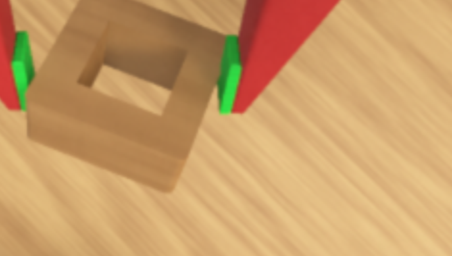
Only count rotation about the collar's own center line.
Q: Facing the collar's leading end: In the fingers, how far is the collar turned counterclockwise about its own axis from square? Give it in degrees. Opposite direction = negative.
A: 20
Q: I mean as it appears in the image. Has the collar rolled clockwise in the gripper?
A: Yes
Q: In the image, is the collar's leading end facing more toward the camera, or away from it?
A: Away
